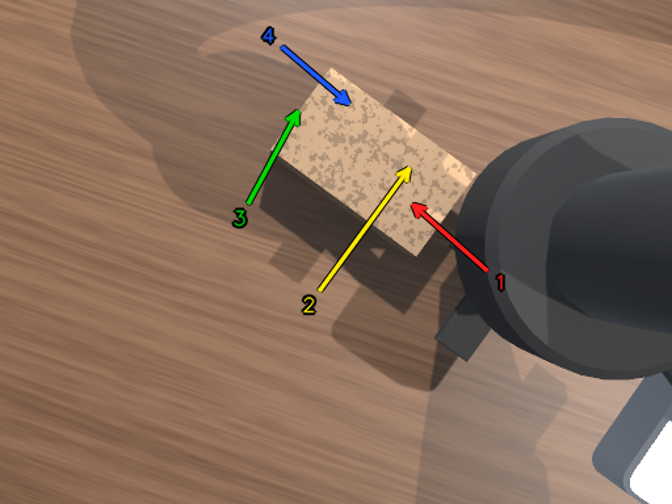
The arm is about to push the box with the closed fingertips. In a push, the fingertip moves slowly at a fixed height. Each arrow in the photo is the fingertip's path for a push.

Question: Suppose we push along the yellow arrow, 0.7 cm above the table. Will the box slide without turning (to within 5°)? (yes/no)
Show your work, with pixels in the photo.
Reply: The push goes from (320, 290) to (408, 169).
In the photo, it goes mostly up.
The center of mass is at (369, 163).
The push's line passes right of the center of mass.
Pushing up, right of the center of mass, turns it counterclockwise.
Answer: no
